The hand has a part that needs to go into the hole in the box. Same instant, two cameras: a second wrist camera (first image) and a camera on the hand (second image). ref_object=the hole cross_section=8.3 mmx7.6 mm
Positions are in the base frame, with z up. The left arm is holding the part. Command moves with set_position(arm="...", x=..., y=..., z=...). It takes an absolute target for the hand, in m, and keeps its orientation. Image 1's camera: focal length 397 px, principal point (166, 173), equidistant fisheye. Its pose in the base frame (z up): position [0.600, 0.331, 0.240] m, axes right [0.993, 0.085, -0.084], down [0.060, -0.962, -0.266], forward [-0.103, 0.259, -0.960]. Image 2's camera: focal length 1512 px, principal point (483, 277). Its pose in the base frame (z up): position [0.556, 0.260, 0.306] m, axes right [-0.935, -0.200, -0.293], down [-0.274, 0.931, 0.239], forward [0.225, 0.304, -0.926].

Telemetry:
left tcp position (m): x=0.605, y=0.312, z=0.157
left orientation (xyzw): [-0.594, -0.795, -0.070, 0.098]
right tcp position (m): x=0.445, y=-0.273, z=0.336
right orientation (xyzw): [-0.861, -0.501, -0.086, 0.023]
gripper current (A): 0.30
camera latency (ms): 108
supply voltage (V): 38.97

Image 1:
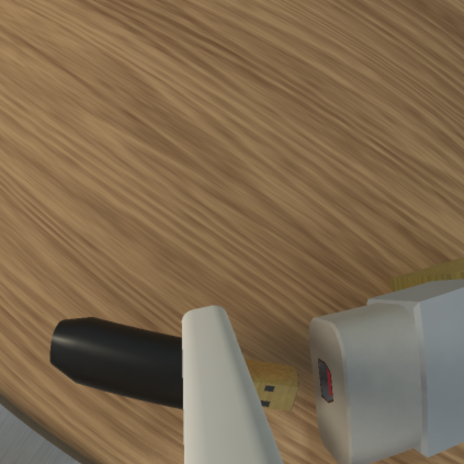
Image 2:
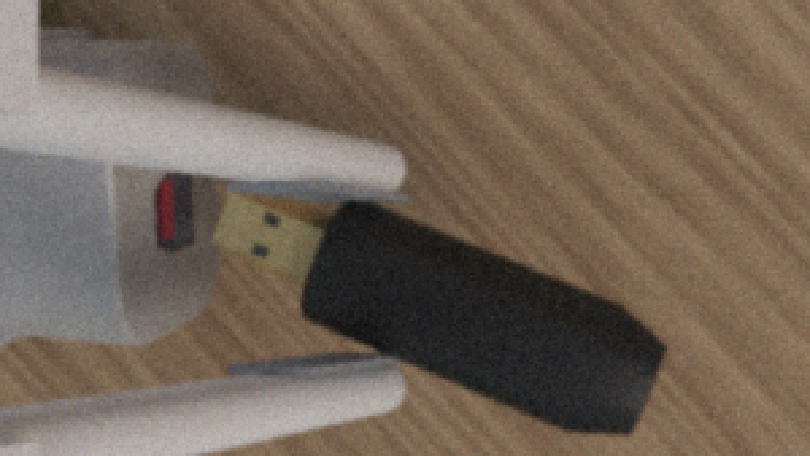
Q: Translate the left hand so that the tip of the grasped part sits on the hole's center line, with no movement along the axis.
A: set_position(arm="left", x=0.605, y=0.312, z=0.156)

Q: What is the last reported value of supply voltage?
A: 38.97 V

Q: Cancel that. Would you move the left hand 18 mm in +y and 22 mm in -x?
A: set_position(arm="left", x=0.583, y=0.330, z=0.157)
